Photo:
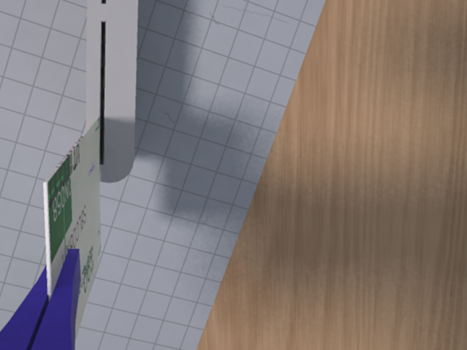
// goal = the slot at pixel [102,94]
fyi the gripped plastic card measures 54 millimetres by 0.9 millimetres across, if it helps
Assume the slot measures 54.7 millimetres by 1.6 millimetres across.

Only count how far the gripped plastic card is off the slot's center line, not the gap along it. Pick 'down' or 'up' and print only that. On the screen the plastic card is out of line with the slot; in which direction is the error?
down
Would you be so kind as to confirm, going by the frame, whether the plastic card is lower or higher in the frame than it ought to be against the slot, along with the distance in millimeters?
Lower, 35.5 mm
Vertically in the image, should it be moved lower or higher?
Higher
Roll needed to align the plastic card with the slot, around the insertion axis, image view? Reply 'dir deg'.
cw 2
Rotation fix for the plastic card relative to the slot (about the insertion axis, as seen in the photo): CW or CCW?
CW
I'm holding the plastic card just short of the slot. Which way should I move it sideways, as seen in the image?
Right.
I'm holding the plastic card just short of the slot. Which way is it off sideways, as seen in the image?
Left.
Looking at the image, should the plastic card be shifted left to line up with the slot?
No
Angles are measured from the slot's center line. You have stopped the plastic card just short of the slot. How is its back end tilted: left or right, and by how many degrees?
Left, 8°
